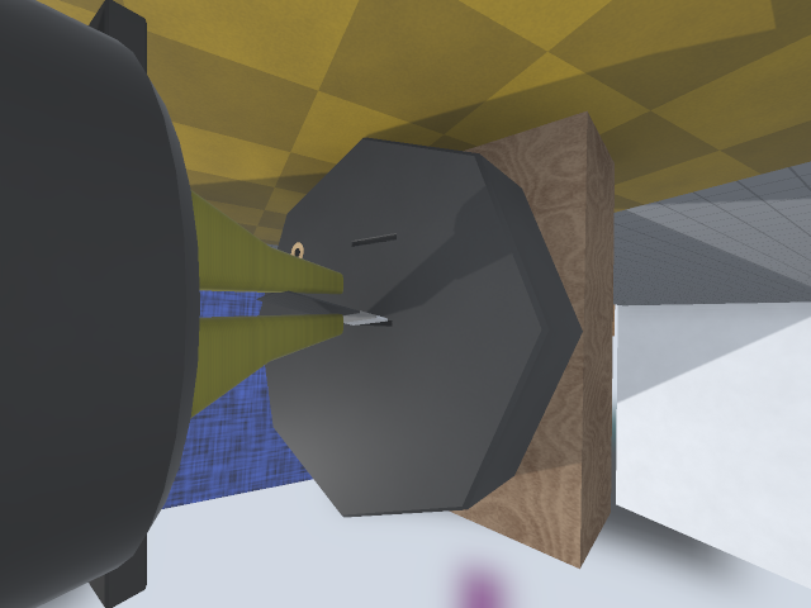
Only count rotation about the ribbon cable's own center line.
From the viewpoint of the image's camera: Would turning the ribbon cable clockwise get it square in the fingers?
yes
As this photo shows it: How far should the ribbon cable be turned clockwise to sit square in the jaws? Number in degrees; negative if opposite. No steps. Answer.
+7
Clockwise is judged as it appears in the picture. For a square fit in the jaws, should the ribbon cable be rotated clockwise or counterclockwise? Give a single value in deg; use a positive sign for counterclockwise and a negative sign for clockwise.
-7
